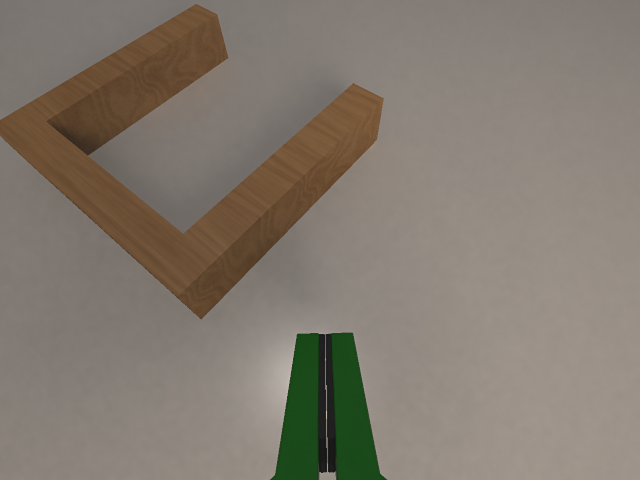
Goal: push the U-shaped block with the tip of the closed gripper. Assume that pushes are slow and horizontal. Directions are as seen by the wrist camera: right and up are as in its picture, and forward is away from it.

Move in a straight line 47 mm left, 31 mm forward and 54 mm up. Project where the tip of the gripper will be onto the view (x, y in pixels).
(219, 208)

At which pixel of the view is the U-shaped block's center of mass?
(175, 151)

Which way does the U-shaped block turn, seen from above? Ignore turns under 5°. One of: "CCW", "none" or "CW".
none
